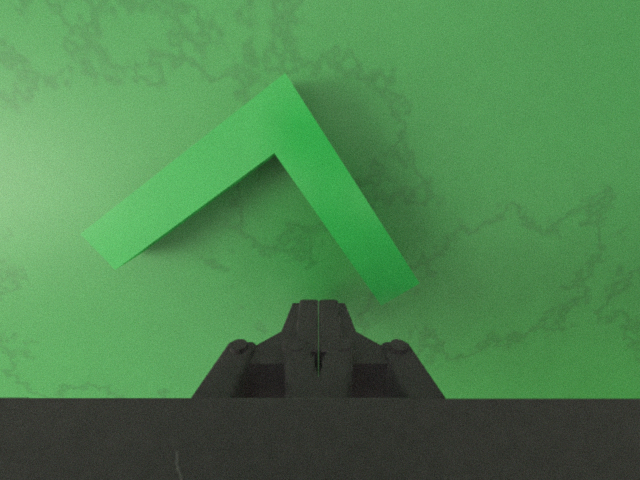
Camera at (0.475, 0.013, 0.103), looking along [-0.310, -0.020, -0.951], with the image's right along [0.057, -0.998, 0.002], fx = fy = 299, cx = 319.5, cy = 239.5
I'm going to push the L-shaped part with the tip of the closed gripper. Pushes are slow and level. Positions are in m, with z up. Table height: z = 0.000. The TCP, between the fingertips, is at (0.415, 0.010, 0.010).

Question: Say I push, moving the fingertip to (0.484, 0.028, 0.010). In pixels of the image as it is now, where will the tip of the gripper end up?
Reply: (267, 105)

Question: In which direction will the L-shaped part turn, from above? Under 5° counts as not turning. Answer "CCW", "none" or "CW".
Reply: CCW
